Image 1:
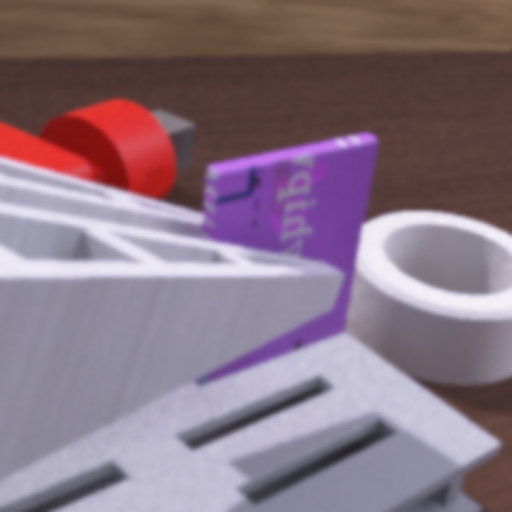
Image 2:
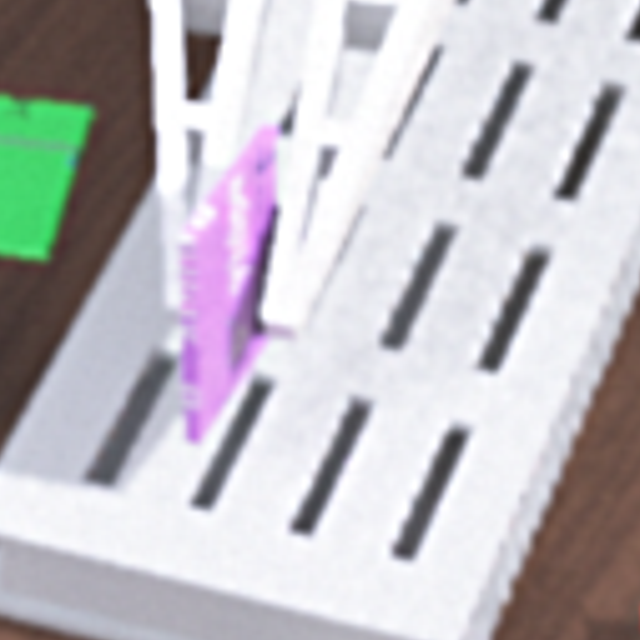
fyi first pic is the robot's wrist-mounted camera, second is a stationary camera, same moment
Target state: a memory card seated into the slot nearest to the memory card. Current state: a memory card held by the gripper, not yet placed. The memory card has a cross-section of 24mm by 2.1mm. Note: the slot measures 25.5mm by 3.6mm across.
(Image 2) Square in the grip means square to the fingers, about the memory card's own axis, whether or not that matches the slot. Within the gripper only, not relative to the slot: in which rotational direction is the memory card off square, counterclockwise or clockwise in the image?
Clockwise
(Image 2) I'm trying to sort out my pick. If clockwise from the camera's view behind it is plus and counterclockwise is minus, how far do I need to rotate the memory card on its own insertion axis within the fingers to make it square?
-14°
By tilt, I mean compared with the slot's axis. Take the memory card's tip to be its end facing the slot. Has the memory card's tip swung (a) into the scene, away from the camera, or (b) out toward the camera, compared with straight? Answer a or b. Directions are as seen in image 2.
b
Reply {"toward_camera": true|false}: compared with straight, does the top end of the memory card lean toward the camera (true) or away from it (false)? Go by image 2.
{"toward_camera": false}
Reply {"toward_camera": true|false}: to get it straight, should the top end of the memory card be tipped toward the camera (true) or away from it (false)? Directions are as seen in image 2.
{"toward_camera": true}
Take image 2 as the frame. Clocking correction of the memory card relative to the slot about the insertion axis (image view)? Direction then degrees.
CCW 4 deg
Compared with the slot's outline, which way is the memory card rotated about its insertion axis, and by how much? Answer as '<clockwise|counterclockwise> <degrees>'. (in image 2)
clockwise 4
